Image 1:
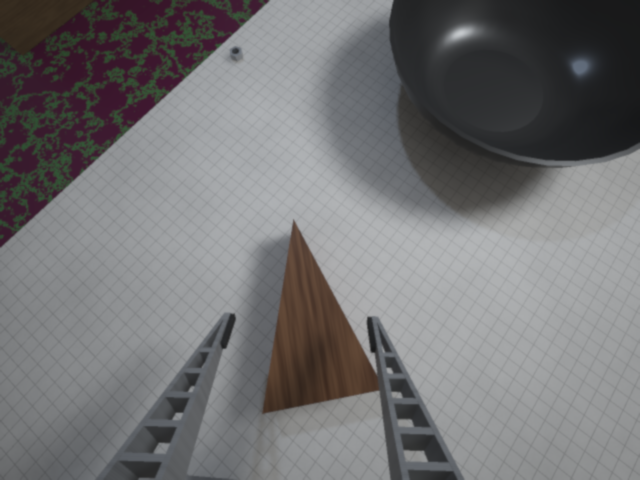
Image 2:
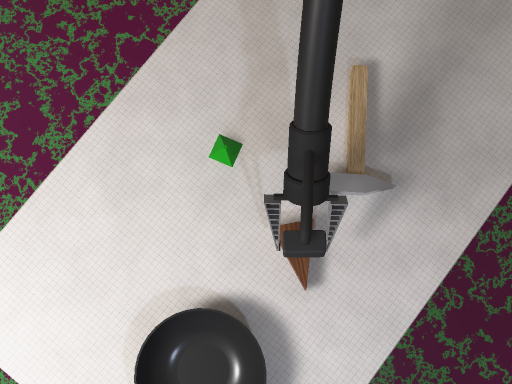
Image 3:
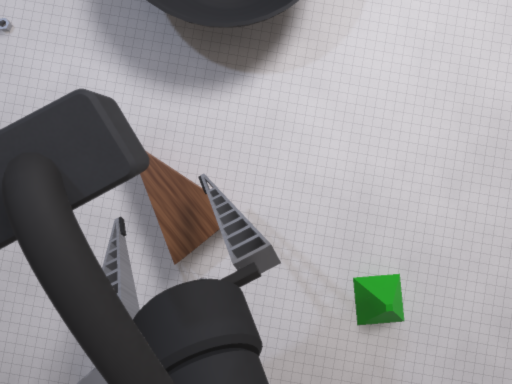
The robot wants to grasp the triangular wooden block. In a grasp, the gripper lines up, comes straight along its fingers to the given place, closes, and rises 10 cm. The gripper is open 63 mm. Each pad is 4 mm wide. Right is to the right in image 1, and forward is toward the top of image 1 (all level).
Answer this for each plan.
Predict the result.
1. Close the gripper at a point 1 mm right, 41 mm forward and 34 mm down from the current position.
It's held firmly, and lifts cleanly.
